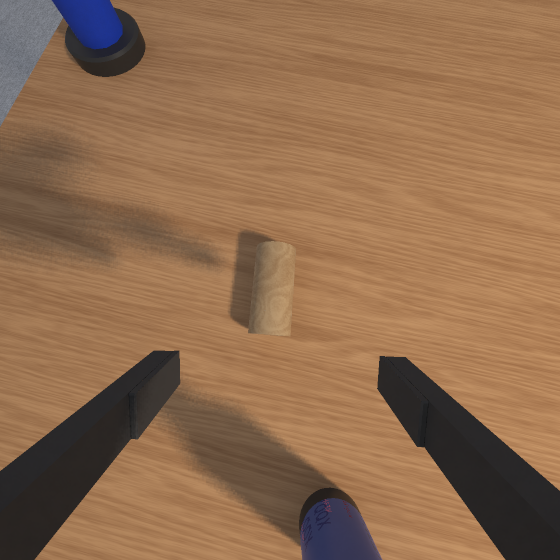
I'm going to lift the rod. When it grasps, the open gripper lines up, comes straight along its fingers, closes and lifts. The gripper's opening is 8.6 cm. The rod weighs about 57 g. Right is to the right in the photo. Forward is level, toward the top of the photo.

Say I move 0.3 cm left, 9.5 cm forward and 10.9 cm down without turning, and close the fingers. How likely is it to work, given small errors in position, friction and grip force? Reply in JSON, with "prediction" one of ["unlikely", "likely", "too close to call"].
{"prediction": "too close to call"}

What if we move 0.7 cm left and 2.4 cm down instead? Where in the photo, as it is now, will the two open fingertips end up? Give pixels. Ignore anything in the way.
[184, 362] and [348, 366]

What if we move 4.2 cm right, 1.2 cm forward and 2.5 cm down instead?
[276, 339] and [435, 343]

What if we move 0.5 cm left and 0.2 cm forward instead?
[170, 362] and [366, 367]

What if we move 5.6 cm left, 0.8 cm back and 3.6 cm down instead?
[104, 375] and [256, 379]

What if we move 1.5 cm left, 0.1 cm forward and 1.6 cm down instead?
[162, 361] and [335, 366]

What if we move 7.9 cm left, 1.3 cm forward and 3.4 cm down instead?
[67, 337] and [217, 341]
